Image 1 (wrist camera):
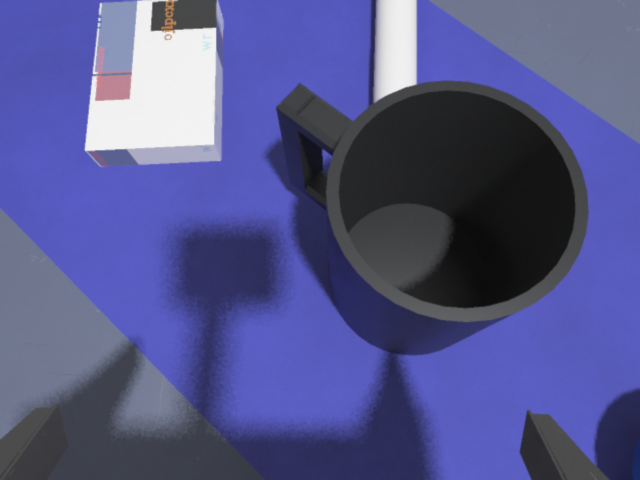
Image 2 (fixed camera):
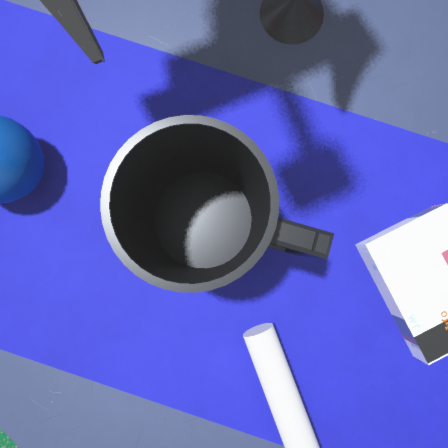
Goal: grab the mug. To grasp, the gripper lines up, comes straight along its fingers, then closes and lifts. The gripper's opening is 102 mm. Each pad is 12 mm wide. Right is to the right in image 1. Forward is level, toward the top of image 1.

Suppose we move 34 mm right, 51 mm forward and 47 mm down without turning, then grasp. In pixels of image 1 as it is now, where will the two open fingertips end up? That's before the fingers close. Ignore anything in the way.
(253, 259) and (558, 260)

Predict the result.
It's held firmly, and lifts cleanly.
